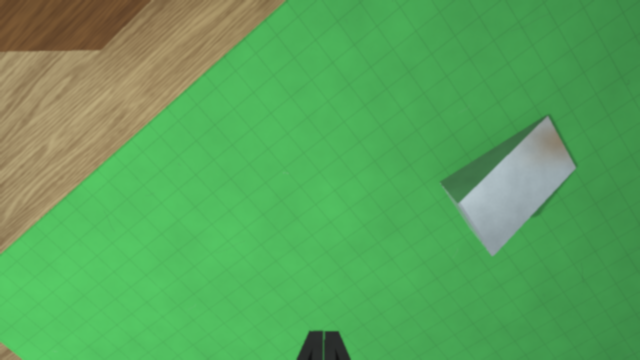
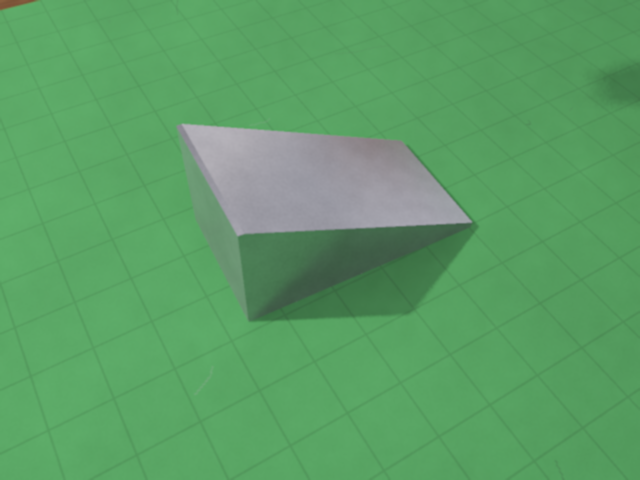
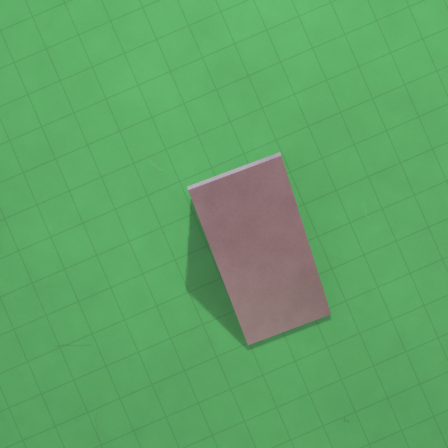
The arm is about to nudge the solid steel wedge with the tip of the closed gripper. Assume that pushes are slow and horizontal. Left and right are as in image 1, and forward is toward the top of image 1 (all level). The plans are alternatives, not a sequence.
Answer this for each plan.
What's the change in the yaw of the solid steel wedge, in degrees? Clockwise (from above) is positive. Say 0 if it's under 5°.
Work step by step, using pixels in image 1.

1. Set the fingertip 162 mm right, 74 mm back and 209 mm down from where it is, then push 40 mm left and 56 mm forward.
Center of mass: (498, 190)
Path: (510, 248) to (472, 186)
Looking along the push, its line passes 15 mm left of the center of mass.
Pushing on the left turns it clockwise.
Answer: 43

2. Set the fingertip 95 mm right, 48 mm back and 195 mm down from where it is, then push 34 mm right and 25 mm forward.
Center of mass: (498, 190)
Path: (442, 227) to (488, 199)
Looking along the push, its line passes 1 mm left of the center of mass.
That leaves almost no lever to turn it.
Answer: 0

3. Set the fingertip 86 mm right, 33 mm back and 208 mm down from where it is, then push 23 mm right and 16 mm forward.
Center of mass: (498, 190)
Path: (428, 204) to (457, 186)
Looking along the push, its line passes 18 mm left of the center of mass.
Pushing on the left turns it clockwise.
Answer: 19

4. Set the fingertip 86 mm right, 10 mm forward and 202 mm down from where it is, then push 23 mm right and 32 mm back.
Center of mass: (498, 190)
Path: (434, 156) to (459, 194)
Looking along the push, its line passes 27 mm right of the center of mass.
Pushing on the right turns it counterclockwise.
Answer: -21

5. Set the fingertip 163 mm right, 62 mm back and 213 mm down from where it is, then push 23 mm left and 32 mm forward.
Center of mass: (498, 190)
Path: (512, 234) to (491, 199)
Looking along the push, its line passes 7 mm left of the center of mass.
Pushing on the left turns it clockwise.
Answer: 22

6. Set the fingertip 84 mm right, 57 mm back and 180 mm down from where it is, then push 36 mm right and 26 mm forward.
Center of mass: (498, 190)
Path: (431, 246) to (482, 216)
The line of the push goes through the center of mass.
That leaves almost no lever to turn it.
Answer: 0
